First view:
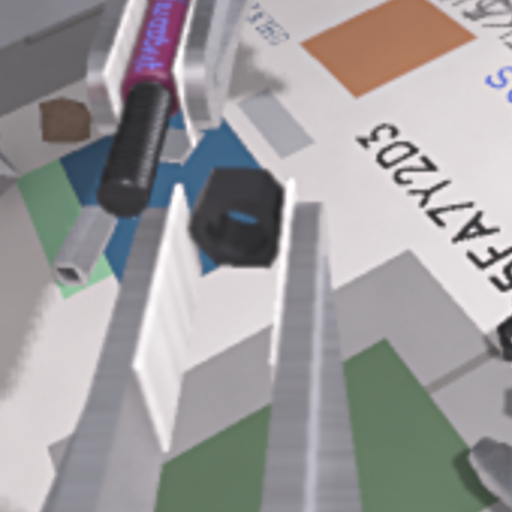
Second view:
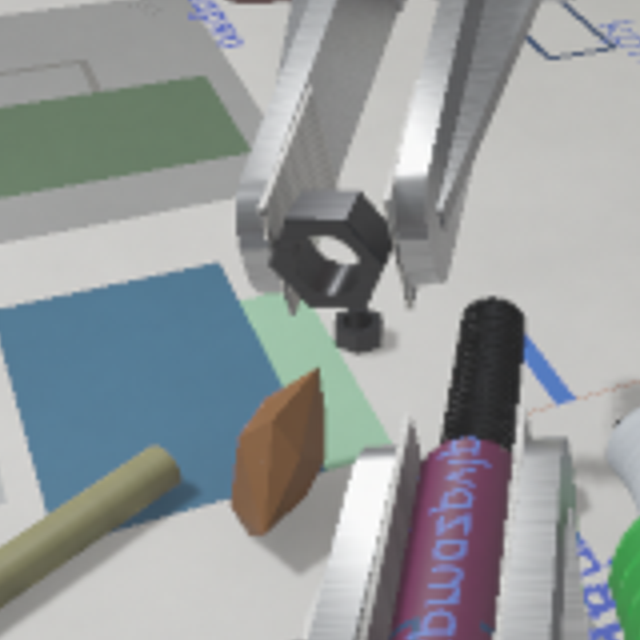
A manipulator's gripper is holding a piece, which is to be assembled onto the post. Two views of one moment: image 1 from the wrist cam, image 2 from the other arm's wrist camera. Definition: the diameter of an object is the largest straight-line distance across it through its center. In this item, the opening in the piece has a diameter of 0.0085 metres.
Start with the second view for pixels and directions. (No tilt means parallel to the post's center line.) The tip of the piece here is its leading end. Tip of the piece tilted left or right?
Left

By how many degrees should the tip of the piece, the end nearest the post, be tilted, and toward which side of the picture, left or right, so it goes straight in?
6° to the right

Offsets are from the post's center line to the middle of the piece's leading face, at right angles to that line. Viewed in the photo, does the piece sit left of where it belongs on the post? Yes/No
Yes

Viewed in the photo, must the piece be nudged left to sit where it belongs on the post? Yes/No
No
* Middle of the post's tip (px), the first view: (121, 200)
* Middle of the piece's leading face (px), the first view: (247, 200)
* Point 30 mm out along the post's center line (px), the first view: (76, 360)
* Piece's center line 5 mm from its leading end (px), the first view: (239, 225)
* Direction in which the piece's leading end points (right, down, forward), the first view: [0.13, -0.66, 0.74]
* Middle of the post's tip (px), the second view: (494, 322)
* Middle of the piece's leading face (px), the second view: (325, 266)
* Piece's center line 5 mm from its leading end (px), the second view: (337, 243)
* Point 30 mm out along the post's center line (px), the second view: (513, 187)
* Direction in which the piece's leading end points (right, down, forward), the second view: [-0.13, 0.64, -0.76]
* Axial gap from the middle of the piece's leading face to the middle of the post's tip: 6.6 mm
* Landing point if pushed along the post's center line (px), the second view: (315, 298)
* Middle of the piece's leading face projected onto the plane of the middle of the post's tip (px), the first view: (251, 170)

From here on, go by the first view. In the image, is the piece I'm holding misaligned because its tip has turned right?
Yes

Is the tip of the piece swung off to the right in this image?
Yes.
